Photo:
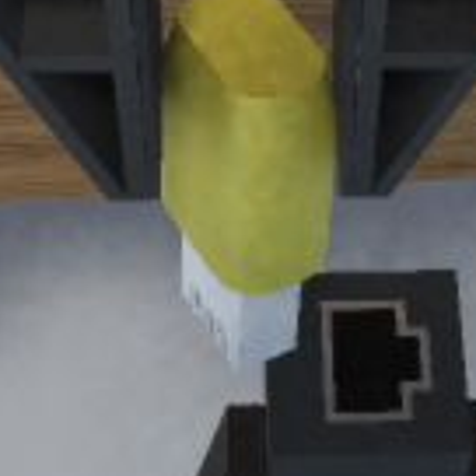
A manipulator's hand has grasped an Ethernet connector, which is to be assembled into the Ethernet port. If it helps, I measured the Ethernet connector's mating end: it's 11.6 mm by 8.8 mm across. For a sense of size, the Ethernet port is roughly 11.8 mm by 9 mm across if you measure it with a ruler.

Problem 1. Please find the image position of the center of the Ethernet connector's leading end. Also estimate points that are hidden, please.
[237, 321]
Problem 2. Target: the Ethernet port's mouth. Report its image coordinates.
[365, 359]
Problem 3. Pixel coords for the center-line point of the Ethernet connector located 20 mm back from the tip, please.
[244, 189]
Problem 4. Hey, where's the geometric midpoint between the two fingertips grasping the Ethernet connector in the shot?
[249, 126]
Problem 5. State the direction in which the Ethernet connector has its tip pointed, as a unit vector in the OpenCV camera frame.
[-0.08, 0.68, 0.73]
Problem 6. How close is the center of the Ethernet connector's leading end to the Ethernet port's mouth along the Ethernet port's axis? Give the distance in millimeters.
2.4 mm
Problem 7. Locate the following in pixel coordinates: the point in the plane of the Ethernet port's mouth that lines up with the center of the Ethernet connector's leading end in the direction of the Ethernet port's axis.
[238, 332]
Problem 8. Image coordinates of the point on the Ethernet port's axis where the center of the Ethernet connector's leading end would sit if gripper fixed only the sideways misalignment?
[366, 349]
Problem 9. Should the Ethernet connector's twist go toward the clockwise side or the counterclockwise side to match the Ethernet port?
clockwise
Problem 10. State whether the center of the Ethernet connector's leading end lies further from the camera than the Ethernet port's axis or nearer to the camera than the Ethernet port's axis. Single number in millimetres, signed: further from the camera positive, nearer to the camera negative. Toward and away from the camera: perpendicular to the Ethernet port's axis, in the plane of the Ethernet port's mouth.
2.7
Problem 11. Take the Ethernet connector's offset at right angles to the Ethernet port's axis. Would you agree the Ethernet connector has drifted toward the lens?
No
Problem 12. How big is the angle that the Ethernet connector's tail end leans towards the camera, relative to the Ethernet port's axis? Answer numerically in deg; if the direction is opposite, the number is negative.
-9
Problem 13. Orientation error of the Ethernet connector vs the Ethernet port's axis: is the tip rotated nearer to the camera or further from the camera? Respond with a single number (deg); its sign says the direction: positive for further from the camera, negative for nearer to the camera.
-9
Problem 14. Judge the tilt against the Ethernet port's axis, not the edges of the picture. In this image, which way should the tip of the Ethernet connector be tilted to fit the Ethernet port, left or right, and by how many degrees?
Right, 2 degrees
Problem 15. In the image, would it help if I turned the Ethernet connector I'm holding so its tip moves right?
Yes
